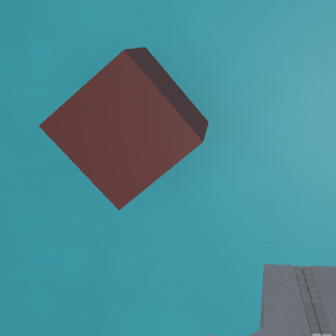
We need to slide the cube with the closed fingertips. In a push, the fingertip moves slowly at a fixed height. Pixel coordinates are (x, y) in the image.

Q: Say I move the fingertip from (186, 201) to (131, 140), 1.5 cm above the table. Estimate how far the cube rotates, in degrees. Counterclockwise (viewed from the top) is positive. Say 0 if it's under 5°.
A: -42
